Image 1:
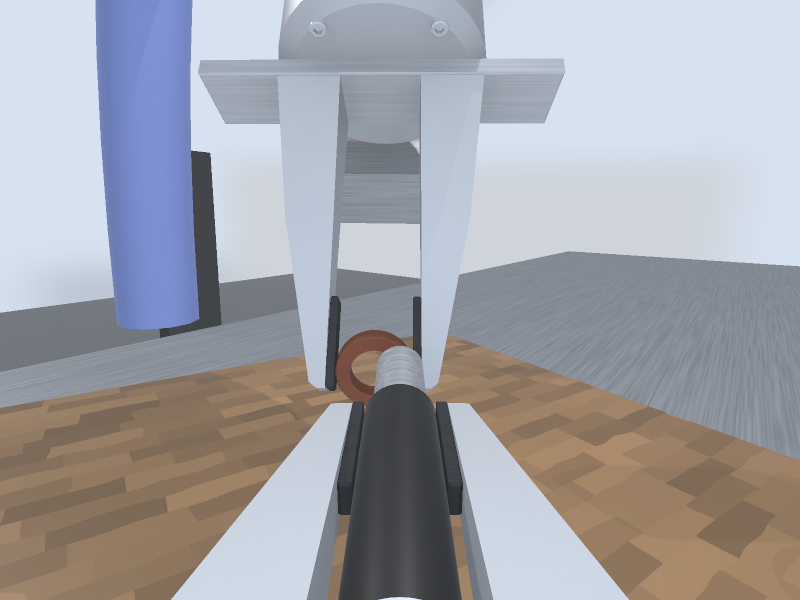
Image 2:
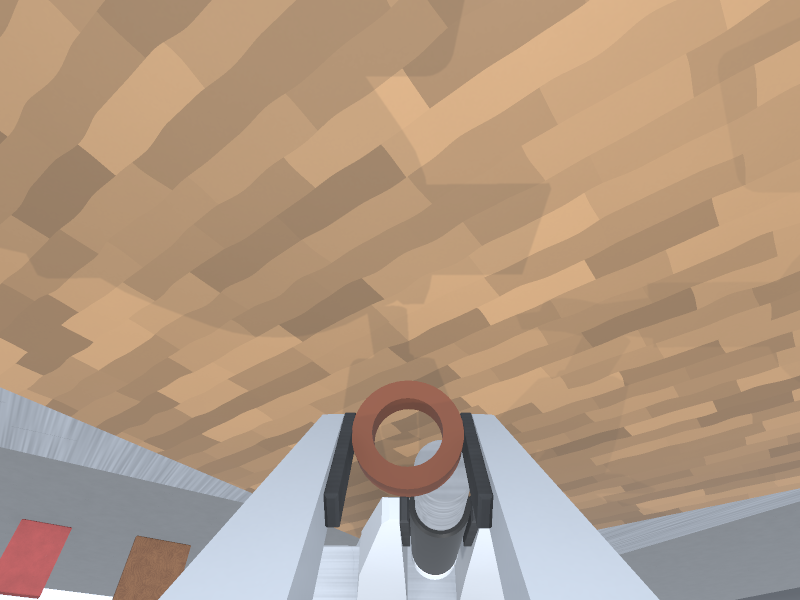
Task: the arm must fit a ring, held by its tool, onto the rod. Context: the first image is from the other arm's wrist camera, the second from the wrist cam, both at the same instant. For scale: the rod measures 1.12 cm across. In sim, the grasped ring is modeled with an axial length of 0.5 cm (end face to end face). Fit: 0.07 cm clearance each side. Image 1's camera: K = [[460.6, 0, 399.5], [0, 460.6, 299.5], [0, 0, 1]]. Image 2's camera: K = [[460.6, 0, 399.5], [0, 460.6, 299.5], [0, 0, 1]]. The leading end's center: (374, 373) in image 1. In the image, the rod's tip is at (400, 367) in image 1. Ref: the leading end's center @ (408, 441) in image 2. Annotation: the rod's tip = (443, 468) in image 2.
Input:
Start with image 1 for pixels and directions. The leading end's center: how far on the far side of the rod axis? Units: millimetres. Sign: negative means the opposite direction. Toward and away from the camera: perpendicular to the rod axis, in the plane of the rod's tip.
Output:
+4
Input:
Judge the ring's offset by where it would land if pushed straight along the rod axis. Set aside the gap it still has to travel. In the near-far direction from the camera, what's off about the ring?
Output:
It's too far from the camera.
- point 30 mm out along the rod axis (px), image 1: (400, 326)
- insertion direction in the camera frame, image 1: [0.00, 0.28, -0.96]
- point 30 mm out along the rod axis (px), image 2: (452, 391)
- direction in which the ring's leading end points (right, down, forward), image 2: [0.05, 0.61, 0.79]
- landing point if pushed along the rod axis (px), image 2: (408, 449)
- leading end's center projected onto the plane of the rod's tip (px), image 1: (373, 380)
